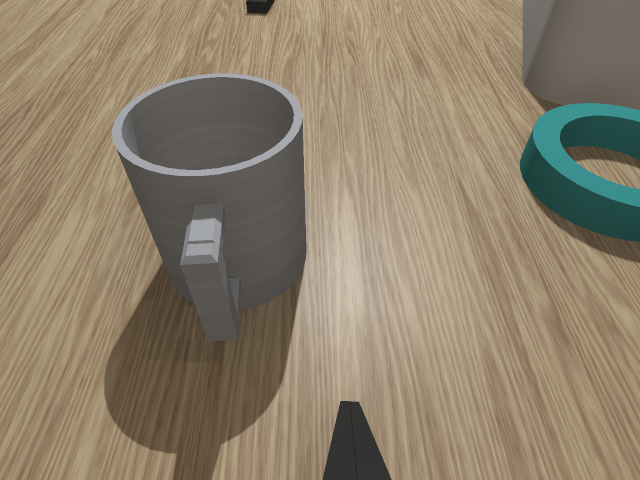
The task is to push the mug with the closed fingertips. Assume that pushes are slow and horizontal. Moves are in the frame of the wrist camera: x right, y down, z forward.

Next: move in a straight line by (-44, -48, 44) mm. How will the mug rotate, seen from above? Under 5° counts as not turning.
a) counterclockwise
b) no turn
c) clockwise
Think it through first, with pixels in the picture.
The push goes from (349, 412) to (254, 278).
In the picture, it goes mostly up.
The center of mass is at (226, 213). Projected to the push's height, it's at (235, 251).
The push's line passes through the center of mass.
Pushing up, through the center of mass, slides it with almost no turn.
Answer: b

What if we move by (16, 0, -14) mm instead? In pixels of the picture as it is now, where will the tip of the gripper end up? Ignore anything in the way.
(397, 428)

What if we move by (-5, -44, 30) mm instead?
(334, 289)

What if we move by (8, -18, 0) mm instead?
(368, 365)

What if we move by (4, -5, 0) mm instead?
(358, 398)

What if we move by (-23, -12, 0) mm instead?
(289, 382)
